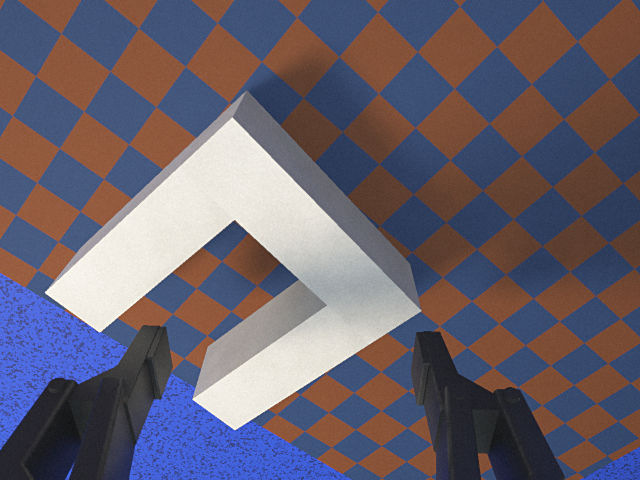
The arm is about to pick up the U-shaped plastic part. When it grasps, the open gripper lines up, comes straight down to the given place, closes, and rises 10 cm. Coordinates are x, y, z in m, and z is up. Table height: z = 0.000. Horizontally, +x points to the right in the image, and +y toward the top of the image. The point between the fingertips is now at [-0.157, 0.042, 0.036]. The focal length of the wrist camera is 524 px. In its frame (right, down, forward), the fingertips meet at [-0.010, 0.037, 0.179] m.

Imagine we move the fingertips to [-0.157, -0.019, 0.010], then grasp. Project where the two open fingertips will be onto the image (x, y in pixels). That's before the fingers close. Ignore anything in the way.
[203, 413] and [391, 417]

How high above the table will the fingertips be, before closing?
0.010 m

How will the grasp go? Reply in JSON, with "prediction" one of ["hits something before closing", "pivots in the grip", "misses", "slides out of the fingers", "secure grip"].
{"prediction": "misses"}

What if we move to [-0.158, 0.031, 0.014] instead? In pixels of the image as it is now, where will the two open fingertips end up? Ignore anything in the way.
[186, 330] and [400, 334]

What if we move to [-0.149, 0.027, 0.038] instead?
[195, 383] and [430, 388]

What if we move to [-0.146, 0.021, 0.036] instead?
[206, 392] and [436, 397]

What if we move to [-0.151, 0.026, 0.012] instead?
[205, 336] and [414, 341]

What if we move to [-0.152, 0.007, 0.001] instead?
[214, 355] and [406, 359]

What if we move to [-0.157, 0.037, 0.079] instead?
[131, 465] and [433, 472]

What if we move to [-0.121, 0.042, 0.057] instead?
[268, 394] and [540, 400]
